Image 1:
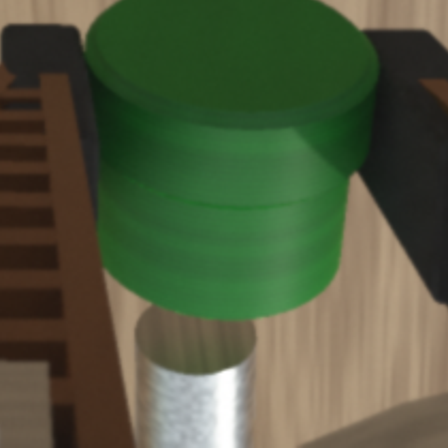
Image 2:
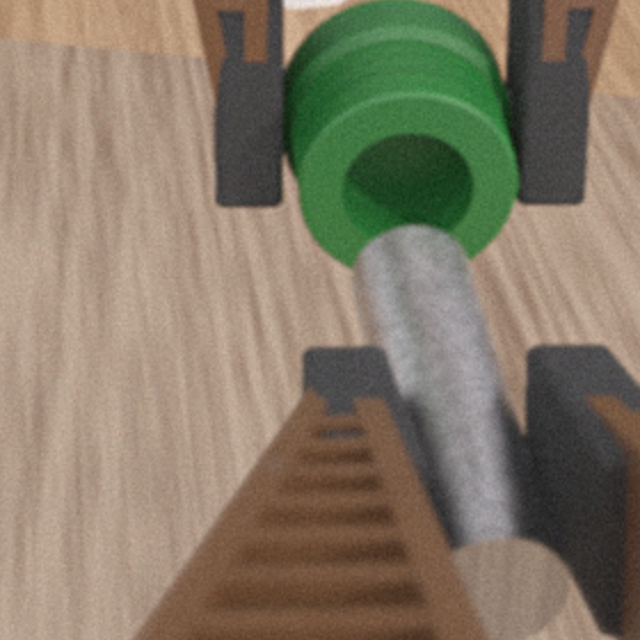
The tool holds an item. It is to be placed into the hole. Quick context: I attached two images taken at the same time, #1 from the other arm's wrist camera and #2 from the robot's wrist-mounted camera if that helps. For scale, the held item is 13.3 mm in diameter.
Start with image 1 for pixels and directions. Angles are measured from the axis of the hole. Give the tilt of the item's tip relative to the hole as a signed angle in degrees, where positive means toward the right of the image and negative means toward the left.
-3°
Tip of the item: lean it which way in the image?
Right
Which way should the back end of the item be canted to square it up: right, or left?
It should be canted left.
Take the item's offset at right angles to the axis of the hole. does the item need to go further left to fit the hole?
no
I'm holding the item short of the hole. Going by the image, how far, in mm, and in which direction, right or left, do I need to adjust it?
1 mm, right
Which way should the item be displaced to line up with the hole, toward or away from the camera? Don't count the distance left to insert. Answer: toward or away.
toward
